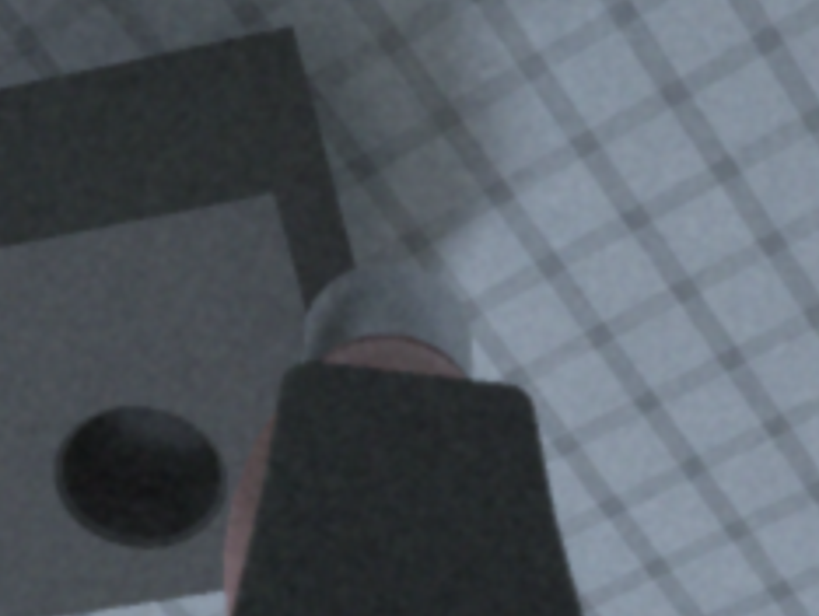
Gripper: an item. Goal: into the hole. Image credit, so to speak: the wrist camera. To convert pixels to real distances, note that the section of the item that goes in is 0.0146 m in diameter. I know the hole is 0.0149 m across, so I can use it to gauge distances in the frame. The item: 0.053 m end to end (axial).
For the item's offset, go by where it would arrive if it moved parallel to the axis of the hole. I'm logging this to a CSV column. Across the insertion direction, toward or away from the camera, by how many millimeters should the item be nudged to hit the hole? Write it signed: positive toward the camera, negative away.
-19.2
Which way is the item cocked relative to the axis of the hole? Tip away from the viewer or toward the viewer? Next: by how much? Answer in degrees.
1° toward
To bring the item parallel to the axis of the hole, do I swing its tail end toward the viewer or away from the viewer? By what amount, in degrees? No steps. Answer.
1° toward
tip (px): (387, 332)
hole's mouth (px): (140, 478)
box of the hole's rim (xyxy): [61, 412, 219, 542]
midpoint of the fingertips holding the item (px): (376, 584)
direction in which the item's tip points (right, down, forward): [0.08, -0.47, 0.88]
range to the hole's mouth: 16.9 cm
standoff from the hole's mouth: 0.8 mm
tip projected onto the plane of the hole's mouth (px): (387, 327)
